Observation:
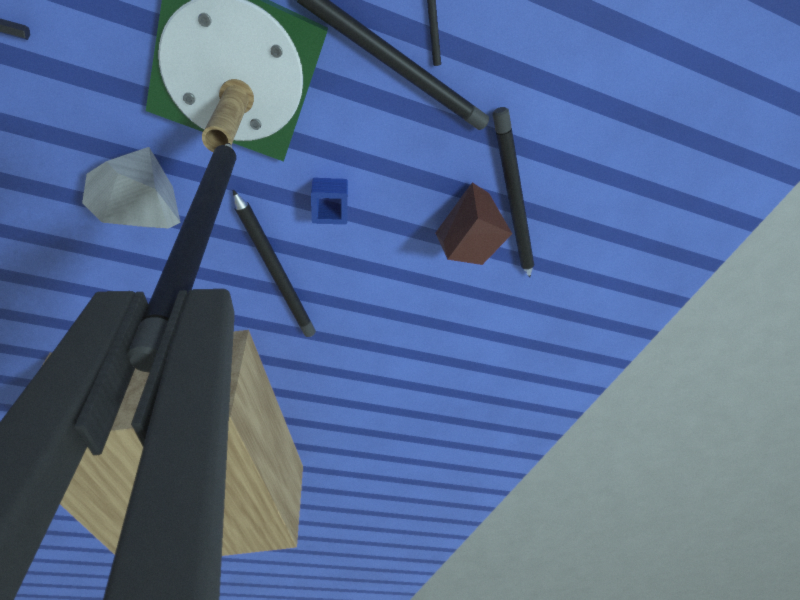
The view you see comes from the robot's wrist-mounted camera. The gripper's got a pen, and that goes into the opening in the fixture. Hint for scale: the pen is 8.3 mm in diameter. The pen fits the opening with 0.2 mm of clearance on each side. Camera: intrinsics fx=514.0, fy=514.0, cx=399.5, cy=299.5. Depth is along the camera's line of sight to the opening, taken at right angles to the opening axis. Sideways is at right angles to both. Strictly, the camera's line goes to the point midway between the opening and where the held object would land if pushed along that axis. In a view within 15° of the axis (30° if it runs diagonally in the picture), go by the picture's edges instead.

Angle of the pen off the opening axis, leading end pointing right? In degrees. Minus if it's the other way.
-1
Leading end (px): (229, 144)
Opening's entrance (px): (216, 140)
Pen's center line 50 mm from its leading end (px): (203, 212)
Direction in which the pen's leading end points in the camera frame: [-0.09, -0.65, 0.75]
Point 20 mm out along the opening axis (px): (206, 163)
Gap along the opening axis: 3 mm
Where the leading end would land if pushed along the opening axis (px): (230, 140)
